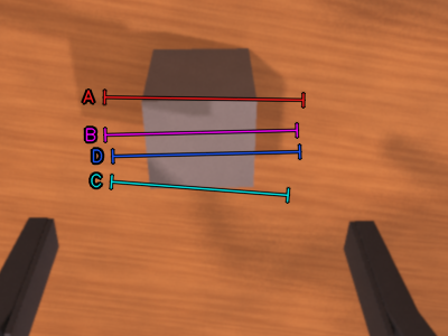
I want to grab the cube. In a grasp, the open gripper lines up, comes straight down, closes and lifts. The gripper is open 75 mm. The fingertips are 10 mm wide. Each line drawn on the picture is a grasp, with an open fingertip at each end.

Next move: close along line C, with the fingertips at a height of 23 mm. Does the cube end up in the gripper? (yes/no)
no
